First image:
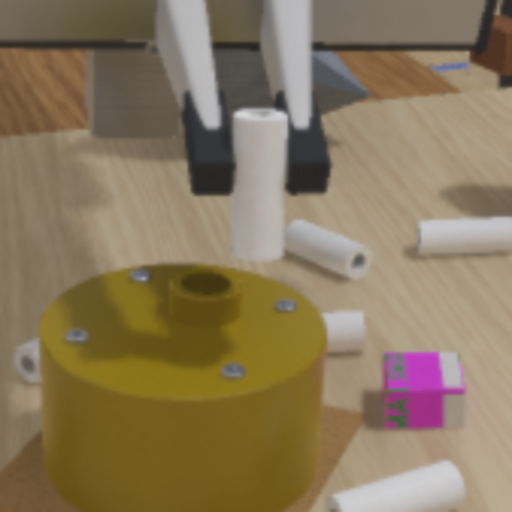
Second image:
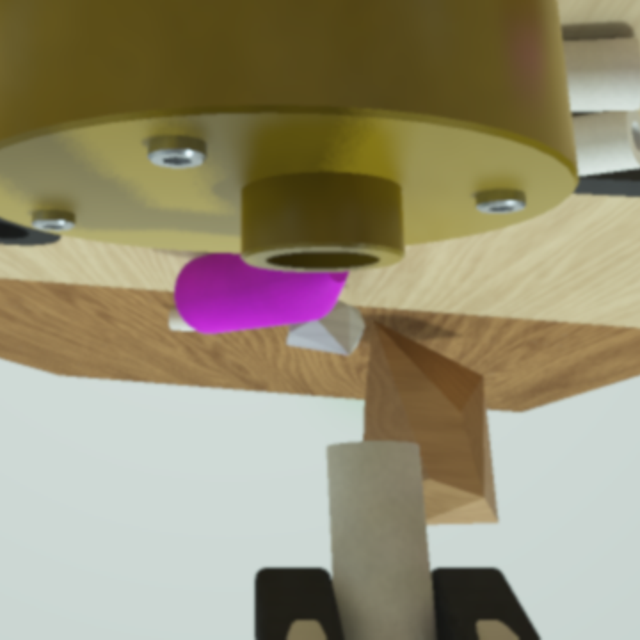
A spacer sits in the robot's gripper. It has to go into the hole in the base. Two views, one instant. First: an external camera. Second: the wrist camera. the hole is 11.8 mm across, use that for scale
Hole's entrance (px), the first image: (206, 283)
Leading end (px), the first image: (257, 253)
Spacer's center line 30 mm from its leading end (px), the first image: (260, 114)
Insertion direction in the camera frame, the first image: [-0.04, 0.88, 0.48]
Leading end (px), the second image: (372, 446)
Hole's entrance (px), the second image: (322, 260)
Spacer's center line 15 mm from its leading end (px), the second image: (382, 587)
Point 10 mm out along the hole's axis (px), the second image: (325, 361)
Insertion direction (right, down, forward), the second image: [0.01, -0.95, 0.33]
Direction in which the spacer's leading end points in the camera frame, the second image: [0.00, -0.89, 0.46]
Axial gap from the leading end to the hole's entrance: 19 mm
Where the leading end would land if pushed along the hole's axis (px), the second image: (365, 290)
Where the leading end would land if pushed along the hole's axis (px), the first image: (253, 329)
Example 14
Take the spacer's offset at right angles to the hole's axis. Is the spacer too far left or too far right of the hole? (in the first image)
right
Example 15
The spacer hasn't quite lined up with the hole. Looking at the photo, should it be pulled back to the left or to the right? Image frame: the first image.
It should be pulled back to the left.
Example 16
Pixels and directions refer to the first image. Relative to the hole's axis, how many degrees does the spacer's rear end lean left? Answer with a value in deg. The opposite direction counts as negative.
+0.6
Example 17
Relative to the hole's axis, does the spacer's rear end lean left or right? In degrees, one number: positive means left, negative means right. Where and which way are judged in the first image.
+0.6
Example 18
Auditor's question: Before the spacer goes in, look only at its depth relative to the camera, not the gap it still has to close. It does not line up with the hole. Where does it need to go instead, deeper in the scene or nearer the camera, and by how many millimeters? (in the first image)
Deeper in the scene, 22 mm
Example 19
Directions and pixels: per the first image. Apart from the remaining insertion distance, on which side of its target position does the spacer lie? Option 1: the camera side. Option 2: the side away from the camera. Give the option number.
1
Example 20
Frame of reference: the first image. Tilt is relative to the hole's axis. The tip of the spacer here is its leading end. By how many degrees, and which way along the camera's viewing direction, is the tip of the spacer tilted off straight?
8.5° toward the camera
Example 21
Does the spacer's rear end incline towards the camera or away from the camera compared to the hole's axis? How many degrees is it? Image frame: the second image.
Towards, 8.3°
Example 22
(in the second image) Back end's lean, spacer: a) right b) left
a
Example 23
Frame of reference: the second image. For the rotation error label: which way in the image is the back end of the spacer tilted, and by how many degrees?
Right, 1.6°
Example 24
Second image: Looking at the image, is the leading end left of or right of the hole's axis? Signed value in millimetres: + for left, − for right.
-5
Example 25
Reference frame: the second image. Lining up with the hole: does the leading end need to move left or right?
Left
